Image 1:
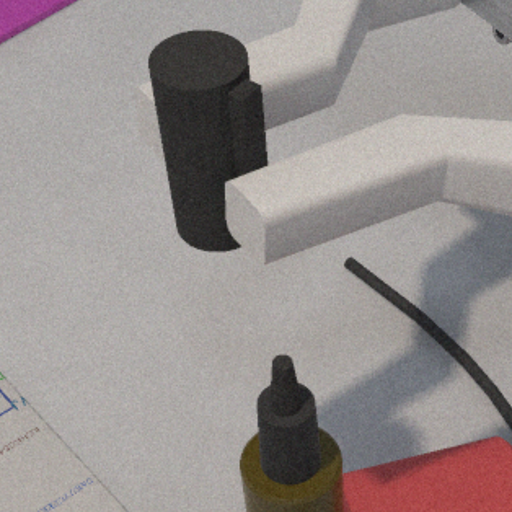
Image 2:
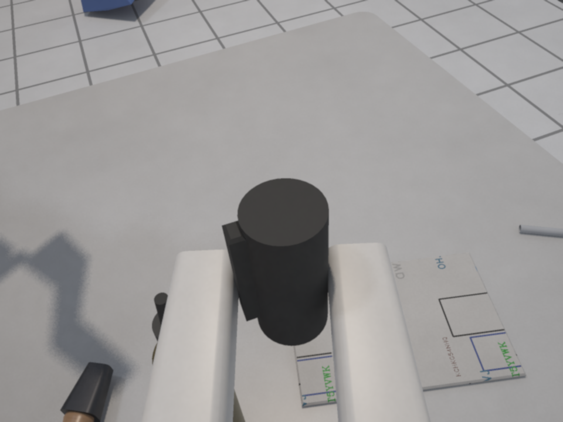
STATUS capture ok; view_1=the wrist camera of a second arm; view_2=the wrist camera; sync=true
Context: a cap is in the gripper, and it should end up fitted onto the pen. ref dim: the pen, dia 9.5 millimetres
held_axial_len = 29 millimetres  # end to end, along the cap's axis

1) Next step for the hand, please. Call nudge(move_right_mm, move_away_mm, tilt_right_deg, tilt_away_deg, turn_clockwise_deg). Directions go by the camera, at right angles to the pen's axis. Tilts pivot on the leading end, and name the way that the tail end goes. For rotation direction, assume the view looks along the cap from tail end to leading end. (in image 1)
nudge(6.7, -26.2, 0, 0, 0)
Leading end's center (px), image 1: [220, 223]
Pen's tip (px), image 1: [282, 362]
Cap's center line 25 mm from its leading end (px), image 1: [201, 83]
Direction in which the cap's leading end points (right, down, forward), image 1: [0.00, 0.60, 0.80]
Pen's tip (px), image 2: [161, 298]
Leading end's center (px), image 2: [292, 314]
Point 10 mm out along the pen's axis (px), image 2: [147, 269]
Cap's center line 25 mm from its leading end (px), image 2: [284, 226]
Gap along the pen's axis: 2.7 mm
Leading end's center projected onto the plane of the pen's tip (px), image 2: [293, 321]
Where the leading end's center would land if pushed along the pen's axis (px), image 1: [221, 236]
